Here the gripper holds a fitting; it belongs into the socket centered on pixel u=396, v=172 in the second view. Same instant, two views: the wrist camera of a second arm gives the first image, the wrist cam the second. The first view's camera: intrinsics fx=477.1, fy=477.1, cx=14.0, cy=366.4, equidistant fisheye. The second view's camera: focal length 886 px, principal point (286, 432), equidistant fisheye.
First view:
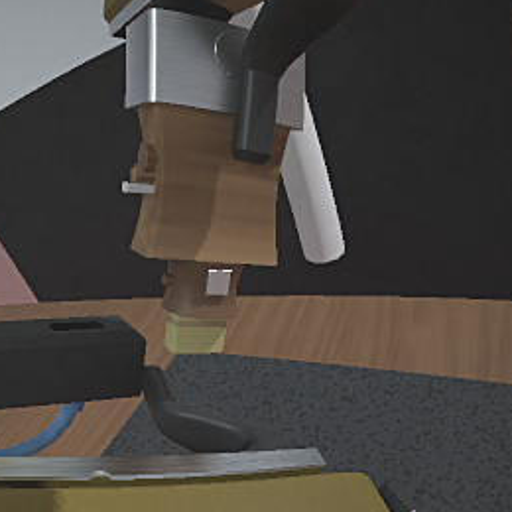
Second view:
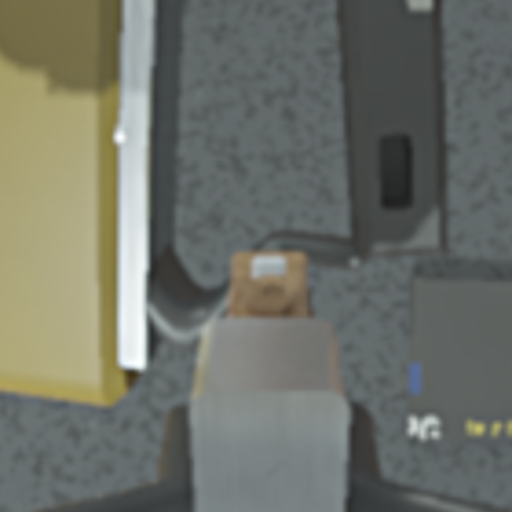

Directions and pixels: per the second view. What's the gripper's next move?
Roll the fitting 5° counterclockwise, as seen from its rear end. Move the fitting 28.4 mm right and 17.4 mm towards the camera. Then guide it straight in.
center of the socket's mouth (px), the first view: (76, 325)
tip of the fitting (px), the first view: (193, 348)
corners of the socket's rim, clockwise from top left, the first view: (47, 323), (98, 321), (106, 328), (53, 331)
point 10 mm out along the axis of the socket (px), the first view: (77, 290)
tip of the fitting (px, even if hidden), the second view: (270, 294)
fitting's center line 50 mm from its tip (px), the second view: (270, 429)
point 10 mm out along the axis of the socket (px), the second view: (404, 185)
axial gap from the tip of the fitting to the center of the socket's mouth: 1.6 mm
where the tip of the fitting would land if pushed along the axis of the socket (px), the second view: (270, 291)
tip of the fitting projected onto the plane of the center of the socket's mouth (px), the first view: (192, 355)
